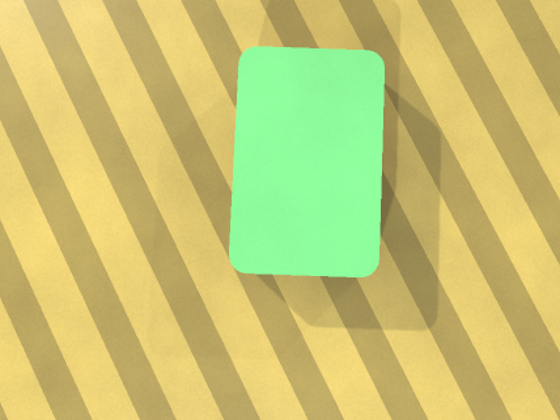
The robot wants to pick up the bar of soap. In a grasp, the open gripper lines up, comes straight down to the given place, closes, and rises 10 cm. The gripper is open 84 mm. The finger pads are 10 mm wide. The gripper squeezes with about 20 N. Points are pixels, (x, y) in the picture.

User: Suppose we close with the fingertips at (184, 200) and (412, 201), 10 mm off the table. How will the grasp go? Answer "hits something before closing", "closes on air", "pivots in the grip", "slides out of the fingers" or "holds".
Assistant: holds
